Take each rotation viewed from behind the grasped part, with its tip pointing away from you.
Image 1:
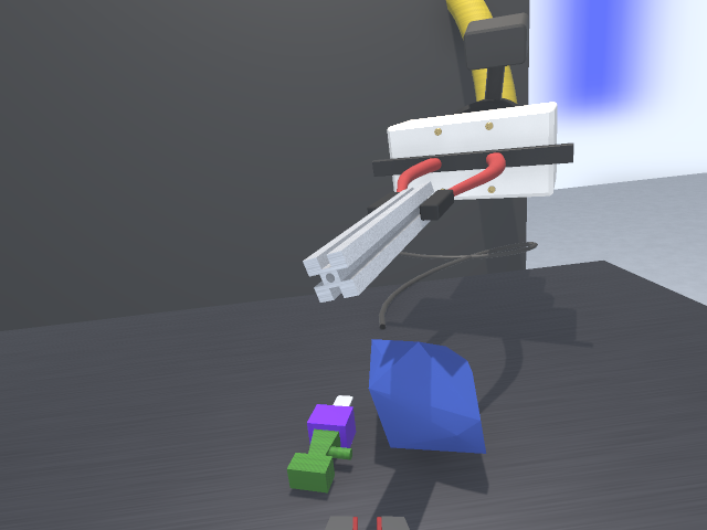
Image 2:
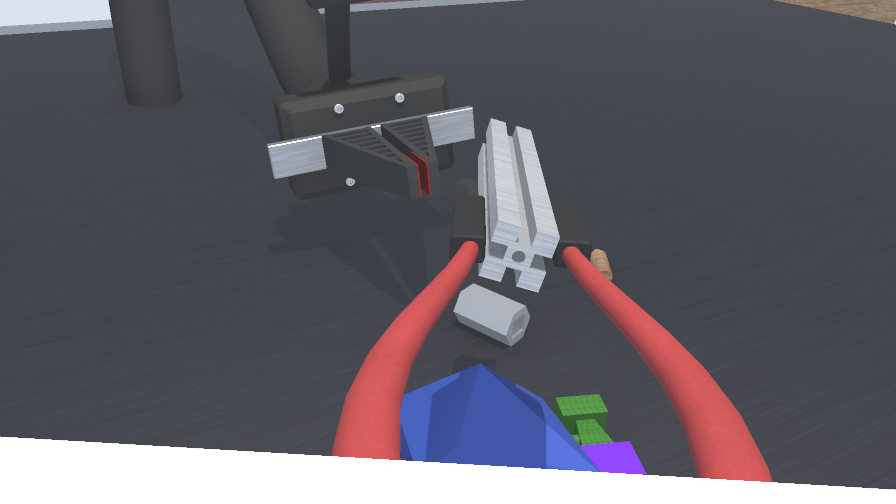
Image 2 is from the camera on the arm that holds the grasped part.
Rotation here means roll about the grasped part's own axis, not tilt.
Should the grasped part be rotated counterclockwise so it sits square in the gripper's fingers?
Yes
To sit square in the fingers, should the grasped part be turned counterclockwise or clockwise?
Counterclockwise
